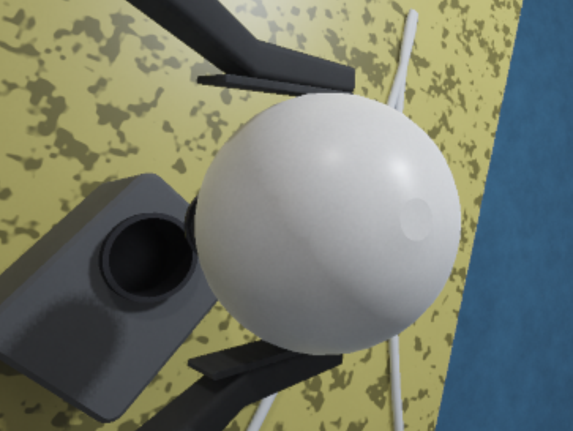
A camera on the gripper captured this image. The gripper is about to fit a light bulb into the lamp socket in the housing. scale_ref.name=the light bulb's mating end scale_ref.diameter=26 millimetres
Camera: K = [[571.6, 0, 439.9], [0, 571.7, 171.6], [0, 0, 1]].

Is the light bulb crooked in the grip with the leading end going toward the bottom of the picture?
Yes
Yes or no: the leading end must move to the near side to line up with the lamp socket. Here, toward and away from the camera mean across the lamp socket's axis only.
Yes
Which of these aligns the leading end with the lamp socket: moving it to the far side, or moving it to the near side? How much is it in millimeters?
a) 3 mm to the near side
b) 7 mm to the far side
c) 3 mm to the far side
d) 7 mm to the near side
d
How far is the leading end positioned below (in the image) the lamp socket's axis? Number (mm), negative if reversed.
-11
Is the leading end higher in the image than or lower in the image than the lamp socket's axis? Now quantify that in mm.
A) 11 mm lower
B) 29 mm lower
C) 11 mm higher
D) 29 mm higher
C
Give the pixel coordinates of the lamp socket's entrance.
[152, 257]
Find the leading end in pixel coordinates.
[225, 223]
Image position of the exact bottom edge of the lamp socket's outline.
[148, 297]
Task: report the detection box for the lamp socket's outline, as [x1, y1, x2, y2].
[109, 218, 192, 297]
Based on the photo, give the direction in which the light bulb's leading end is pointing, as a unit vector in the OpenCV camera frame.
[-0.69, 0.07, 0.72]
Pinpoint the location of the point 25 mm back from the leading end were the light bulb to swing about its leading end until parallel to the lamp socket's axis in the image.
[262, 222]
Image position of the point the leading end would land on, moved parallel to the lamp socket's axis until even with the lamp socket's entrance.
[177, 225]
